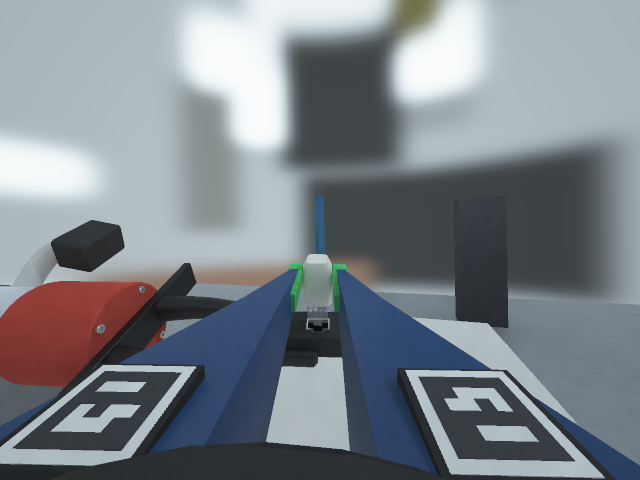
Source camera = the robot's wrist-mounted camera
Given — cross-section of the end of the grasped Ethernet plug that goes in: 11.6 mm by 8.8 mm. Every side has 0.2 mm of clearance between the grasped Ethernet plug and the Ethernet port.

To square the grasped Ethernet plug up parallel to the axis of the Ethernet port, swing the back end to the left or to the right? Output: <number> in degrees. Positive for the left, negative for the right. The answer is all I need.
0
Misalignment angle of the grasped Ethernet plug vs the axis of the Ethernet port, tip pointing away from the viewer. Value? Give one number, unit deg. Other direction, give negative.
0
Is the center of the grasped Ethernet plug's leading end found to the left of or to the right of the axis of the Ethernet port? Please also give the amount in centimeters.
0.0 cm
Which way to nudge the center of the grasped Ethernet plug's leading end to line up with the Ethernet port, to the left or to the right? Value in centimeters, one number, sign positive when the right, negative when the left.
0.0
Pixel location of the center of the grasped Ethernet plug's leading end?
[318, 318]
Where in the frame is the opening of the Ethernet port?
[318, 323]
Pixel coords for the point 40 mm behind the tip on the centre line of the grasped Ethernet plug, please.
[317, 261]
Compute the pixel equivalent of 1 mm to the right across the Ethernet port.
1.7
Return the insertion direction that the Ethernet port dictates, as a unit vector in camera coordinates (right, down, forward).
[0.00, 0.88, 0.47]
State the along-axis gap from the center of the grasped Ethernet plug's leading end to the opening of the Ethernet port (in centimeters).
0.4 cm
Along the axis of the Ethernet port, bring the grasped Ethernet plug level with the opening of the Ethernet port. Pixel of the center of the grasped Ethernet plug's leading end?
[318, 323]
